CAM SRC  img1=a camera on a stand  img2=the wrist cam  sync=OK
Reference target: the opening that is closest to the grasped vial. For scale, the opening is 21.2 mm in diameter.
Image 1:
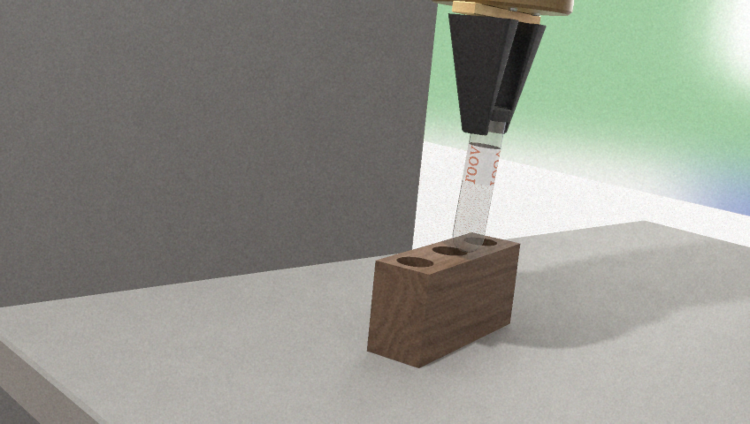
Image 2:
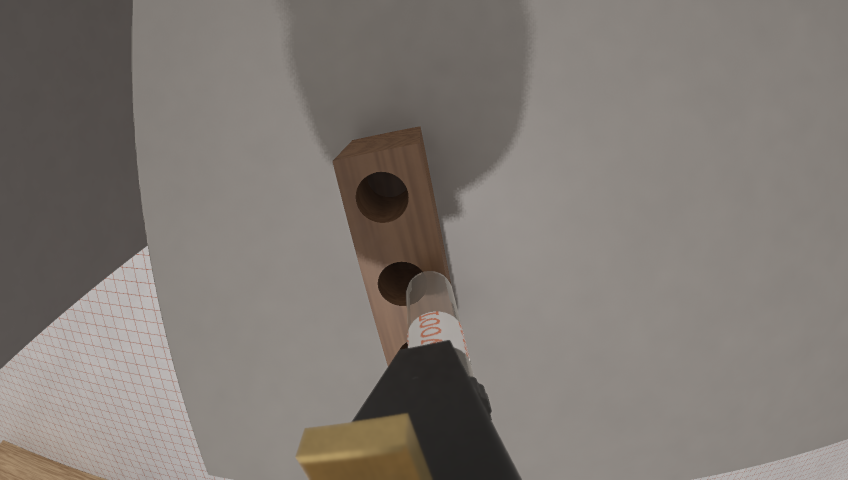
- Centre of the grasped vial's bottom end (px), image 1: [465, 251]
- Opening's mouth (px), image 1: [449, 251]
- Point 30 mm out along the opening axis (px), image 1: [455, 201]
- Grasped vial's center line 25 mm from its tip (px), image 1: [472, 210]
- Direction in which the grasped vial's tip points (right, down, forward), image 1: [-0.15, 0.97, 0.21]
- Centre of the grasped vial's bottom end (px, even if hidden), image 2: [428, 284]
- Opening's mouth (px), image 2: [402, 284]
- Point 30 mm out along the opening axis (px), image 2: [399, 320]
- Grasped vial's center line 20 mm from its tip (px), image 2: [431, 306]
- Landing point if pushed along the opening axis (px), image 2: [428, 282]
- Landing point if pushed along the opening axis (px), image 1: [465, 255]
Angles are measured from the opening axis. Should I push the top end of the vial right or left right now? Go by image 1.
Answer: Left
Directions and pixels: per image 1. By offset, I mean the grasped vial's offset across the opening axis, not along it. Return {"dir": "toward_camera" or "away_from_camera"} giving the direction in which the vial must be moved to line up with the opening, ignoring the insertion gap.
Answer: {"dir": "away_from_camera"}
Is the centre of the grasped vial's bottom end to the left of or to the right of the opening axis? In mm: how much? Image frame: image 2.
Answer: 11 mm right
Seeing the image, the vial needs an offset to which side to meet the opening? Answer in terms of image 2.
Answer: The left
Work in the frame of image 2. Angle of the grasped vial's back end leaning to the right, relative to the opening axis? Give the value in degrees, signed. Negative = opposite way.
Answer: 3
